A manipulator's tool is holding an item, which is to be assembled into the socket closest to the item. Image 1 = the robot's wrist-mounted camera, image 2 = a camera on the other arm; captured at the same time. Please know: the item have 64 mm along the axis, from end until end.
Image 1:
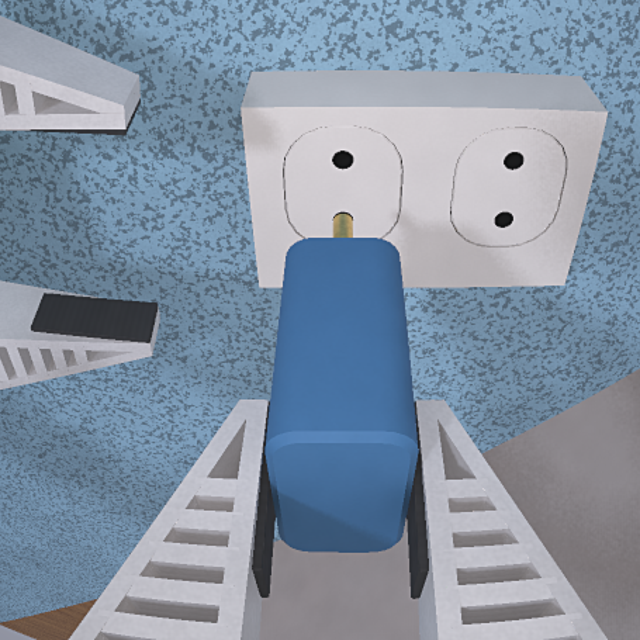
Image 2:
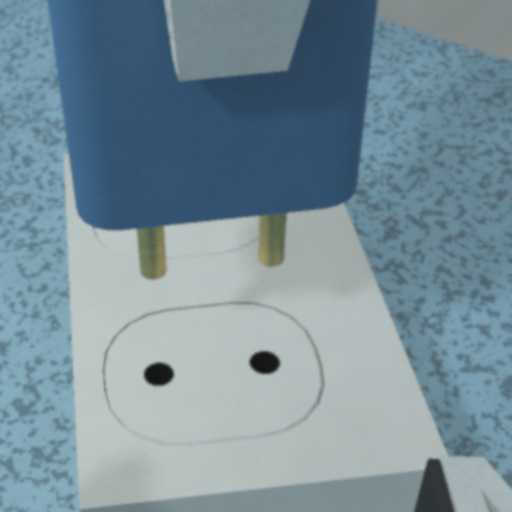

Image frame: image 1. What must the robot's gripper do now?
It's lined up and straight, so slide it straight in.
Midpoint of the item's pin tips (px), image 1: (342, 253)
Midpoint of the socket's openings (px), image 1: (343, 190)
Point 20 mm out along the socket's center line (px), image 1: (343, 238)
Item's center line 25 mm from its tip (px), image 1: (342, 332)
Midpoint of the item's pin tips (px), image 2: (212, 266)
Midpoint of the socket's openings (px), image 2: (211, 368)
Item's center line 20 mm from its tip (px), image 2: (210, 168)
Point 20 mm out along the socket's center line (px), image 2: (210, 289)
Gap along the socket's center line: 25.3 mm
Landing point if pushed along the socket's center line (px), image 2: (213, 368)
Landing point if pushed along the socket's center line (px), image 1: (342, 192)
